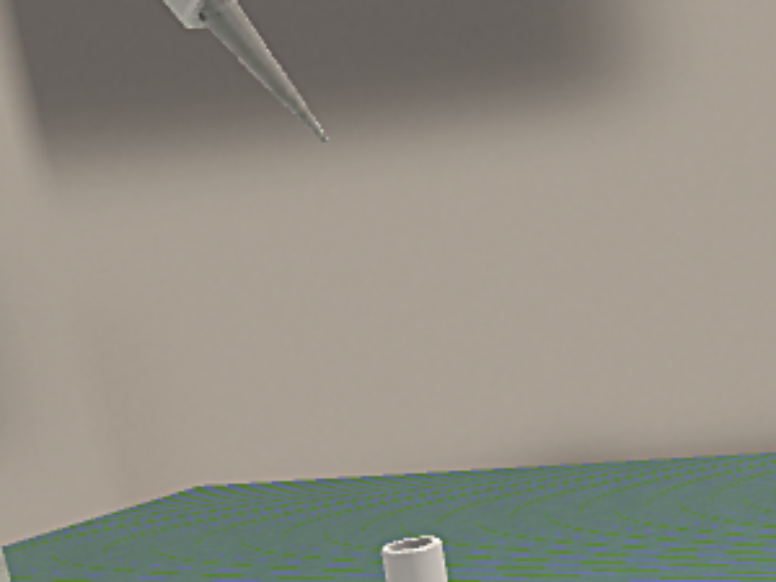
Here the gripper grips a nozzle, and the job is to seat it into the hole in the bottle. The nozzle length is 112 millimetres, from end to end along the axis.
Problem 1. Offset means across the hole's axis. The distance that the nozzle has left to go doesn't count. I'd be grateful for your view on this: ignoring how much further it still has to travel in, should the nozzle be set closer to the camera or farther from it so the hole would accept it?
closer
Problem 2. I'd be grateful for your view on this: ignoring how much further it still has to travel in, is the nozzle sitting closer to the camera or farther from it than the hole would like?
farther
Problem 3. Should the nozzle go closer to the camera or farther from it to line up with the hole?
Closer
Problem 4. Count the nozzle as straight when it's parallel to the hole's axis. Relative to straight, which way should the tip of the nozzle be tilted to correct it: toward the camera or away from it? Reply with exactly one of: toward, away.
away
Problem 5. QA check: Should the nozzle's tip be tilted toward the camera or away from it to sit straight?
The tip should be tilted 9° away from the camera.
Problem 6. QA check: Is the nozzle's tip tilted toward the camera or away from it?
The tip is tilted 9° toward the camera.
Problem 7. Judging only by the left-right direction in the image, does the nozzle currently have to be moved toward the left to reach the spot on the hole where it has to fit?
No
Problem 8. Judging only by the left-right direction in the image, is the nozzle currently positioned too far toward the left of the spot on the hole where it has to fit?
Yes
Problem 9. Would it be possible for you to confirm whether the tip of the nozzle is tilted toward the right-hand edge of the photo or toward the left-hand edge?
It is tilted toward the right-hand edge.
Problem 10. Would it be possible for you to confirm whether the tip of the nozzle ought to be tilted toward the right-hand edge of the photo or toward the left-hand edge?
It ought to be tilted toward the left-hand edge.
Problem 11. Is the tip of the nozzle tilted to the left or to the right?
The tip is tilted to the right.
